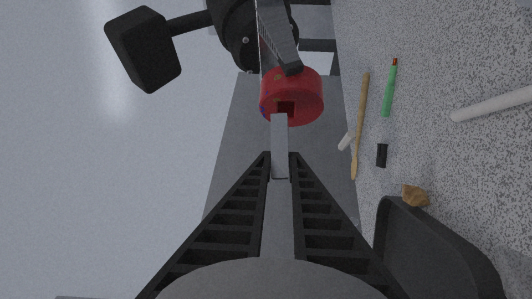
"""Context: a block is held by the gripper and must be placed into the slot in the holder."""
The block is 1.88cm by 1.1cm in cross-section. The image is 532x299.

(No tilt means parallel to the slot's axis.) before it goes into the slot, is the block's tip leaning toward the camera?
yes
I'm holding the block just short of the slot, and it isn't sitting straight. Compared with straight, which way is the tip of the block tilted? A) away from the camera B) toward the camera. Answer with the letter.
B
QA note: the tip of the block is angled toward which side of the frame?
Left
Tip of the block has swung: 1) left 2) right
1
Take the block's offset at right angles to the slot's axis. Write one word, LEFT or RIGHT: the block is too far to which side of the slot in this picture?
LEFT
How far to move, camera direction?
5 mm away from the camera.
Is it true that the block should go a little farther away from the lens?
Yes
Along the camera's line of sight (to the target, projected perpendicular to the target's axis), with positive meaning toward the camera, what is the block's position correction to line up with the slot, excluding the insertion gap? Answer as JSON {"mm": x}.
{"mm": -5}
